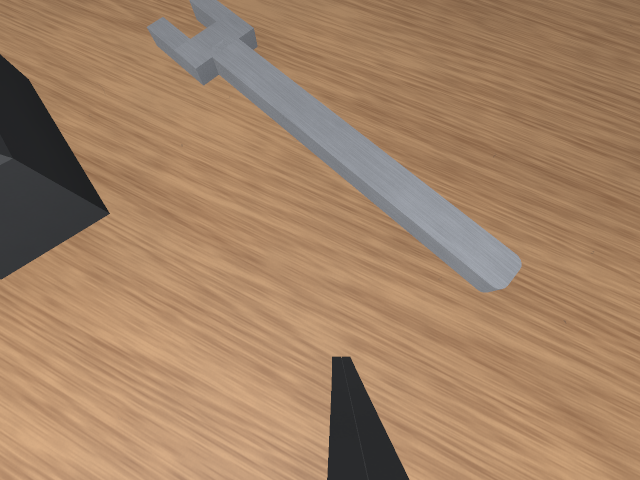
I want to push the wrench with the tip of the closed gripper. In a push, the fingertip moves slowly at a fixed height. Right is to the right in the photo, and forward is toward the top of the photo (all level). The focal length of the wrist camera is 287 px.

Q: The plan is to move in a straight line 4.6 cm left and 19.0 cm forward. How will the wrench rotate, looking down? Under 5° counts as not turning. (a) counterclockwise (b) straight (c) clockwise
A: c

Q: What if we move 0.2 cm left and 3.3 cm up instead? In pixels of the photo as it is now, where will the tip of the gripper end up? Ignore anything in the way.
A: (342, 387)
